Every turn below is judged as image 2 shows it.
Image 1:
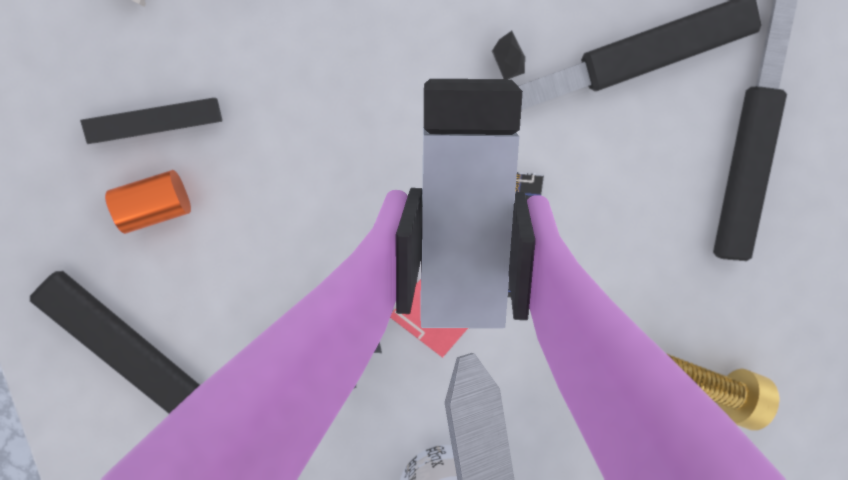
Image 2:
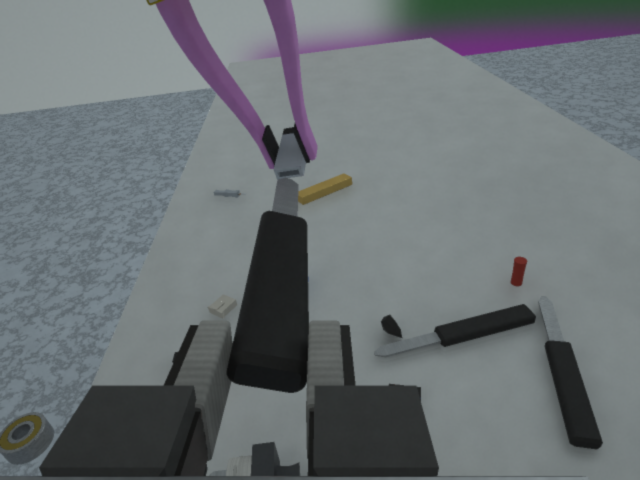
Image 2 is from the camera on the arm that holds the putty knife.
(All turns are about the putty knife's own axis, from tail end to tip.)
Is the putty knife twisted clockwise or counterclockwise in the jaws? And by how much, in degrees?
14° clockwise
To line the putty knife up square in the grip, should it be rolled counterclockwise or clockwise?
Counterclockwise
